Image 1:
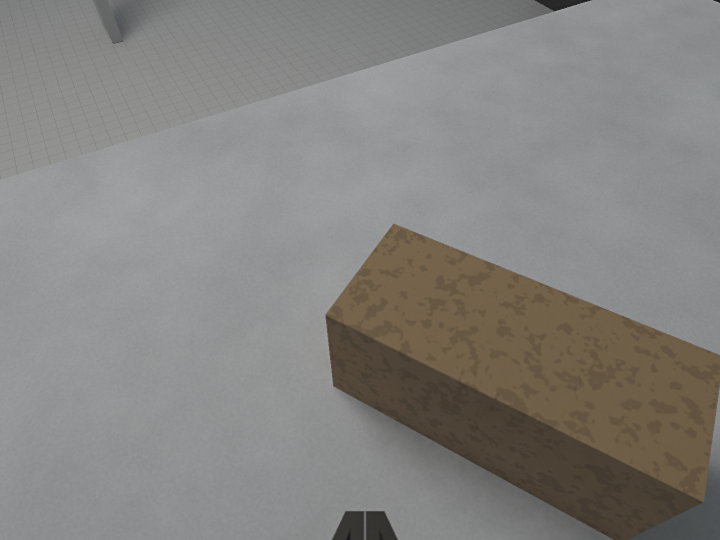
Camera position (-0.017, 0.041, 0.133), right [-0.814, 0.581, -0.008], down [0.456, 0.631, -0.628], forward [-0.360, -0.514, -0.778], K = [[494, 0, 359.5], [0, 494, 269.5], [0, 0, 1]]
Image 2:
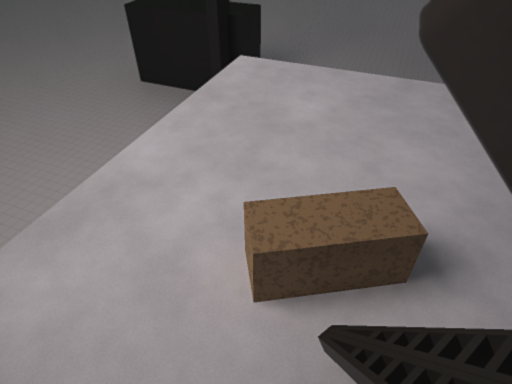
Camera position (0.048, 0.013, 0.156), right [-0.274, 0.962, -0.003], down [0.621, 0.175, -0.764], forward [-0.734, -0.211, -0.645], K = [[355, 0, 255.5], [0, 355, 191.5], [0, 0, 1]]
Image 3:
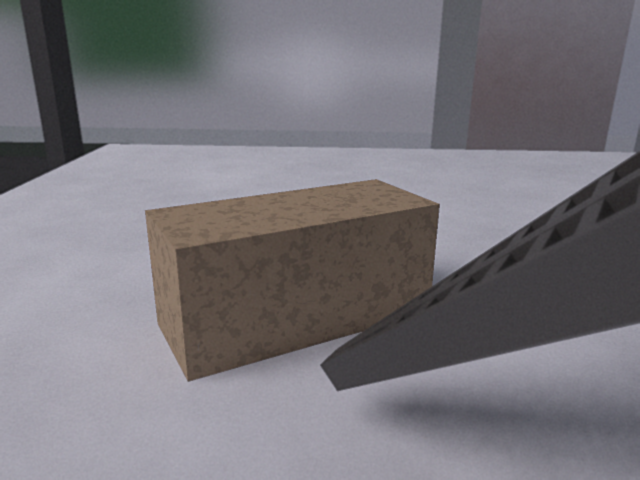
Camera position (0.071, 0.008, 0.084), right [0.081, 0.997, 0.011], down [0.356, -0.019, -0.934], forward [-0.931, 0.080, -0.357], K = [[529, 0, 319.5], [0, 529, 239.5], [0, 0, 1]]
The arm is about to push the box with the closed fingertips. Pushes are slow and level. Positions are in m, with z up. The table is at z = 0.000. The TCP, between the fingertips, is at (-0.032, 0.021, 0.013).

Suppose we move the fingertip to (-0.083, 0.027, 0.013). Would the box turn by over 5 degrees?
Yes

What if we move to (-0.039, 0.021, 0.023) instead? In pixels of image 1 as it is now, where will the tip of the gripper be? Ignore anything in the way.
(392, 493)
